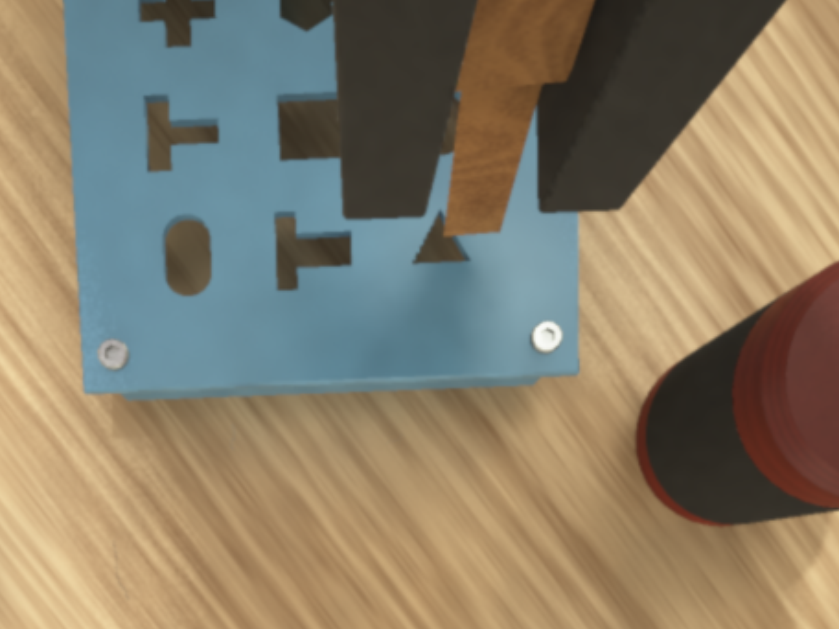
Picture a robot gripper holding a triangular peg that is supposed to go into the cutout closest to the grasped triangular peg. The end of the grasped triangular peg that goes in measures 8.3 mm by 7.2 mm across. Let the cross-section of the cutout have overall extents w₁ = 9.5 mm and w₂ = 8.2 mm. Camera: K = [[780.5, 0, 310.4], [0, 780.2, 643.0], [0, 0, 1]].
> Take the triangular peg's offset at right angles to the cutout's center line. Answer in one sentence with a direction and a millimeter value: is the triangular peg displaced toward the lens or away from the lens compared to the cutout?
It is displaced 1.9 mm away from the lens.
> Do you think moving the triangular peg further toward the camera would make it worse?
No
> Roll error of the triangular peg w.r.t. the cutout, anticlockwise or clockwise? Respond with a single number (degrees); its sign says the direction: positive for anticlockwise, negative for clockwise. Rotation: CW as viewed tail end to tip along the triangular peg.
-0.4
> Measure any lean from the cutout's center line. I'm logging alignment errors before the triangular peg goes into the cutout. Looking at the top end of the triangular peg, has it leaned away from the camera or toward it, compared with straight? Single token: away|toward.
toward
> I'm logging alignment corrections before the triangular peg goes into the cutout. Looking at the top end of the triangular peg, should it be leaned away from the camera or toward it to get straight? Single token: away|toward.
away
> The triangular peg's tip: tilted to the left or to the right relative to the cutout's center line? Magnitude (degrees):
right, 5.0°
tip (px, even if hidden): [471, 219]
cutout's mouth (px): [440, 244]
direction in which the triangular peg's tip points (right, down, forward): [0.11, -0.08, 0.99]
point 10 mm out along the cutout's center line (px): [450, 214]
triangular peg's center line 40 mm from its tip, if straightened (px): [545, 29]
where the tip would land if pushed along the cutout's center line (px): [463, 239]
